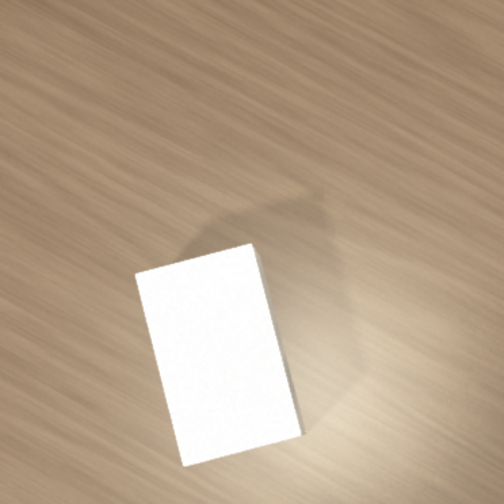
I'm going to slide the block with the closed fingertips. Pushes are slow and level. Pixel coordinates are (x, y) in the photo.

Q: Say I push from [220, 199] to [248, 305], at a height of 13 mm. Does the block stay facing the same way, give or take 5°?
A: No
